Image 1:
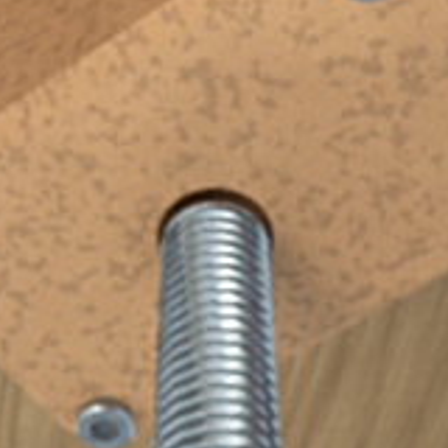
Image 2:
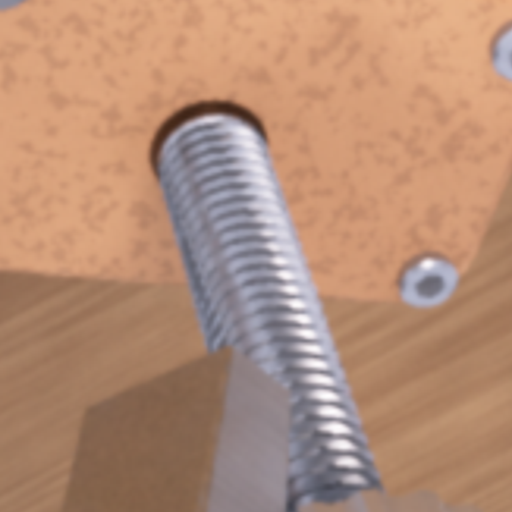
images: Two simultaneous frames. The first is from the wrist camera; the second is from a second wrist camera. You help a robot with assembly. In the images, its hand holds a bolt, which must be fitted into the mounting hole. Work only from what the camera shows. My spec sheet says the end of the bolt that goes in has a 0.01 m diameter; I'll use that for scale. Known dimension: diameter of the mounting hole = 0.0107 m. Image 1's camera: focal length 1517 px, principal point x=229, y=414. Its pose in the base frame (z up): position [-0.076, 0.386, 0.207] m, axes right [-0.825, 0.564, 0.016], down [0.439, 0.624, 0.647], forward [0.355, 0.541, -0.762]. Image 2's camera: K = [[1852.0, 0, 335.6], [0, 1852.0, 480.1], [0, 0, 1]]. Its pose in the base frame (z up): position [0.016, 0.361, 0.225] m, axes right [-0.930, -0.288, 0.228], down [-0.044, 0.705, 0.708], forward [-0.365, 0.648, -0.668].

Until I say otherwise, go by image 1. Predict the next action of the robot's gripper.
It's lined up and straight, so push it straight in.
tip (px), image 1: x=215, y=245
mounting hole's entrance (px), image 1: x=215, y=238
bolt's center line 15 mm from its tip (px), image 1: x=215, y=347
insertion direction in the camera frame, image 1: [-0.02, -0.65, 0.76]
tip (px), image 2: x=211, y=158
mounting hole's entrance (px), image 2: x=209, y=150
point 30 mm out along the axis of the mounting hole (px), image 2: x=279, y=377
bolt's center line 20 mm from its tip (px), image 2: x=256, y=303
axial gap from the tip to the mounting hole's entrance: 0.0012 m
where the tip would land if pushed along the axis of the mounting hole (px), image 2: x=208, y=150
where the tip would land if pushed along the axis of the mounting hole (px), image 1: x=214, y=238
